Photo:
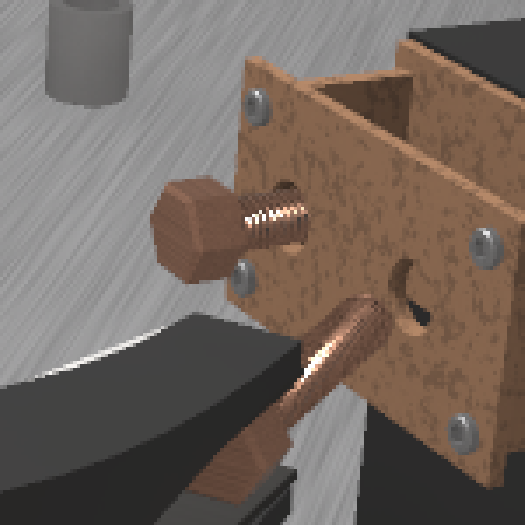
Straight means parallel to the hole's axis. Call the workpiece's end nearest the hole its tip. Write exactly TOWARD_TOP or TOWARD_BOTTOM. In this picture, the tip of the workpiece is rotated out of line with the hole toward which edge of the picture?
TOWARD_TOP
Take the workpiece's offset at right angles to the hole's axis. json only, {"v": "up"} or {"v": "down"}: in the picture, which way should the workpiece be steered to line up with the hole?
{"v": "up"}
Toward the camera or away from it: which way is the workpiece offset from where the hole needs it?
Away
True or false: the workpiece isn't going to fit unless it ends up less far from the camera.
True
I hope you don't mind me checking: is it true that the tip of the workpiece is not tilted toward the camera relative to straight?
Yes
